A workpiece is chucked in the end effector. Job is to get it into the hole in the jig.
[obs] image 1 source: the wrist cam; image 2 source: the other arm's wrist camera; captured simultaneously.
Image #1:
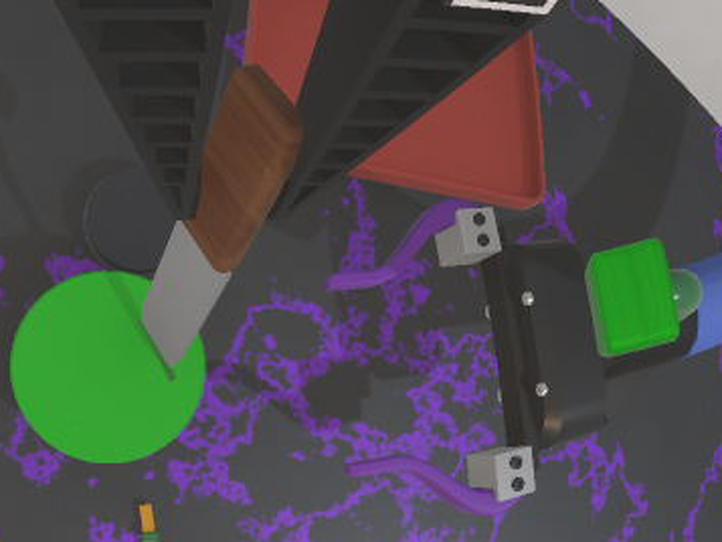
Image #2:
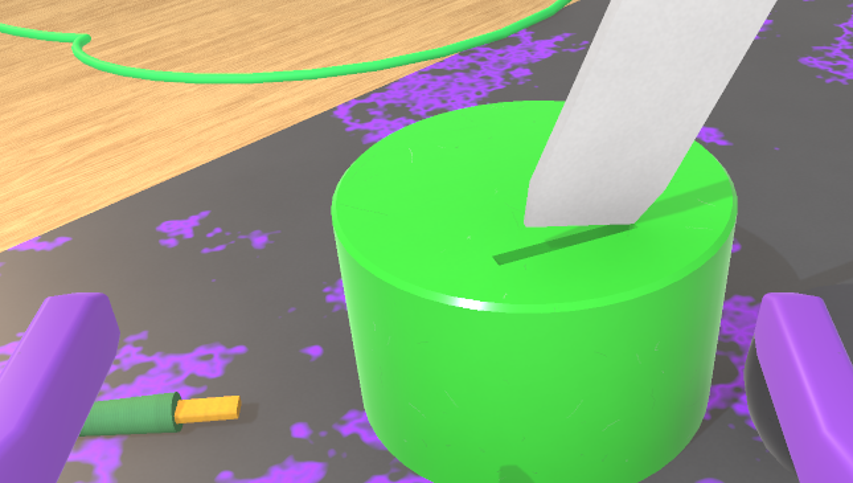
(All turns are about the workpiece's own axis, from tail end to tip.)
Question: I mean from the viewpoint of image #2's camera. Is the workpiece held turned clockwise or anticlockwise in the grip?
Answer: anticlockwise
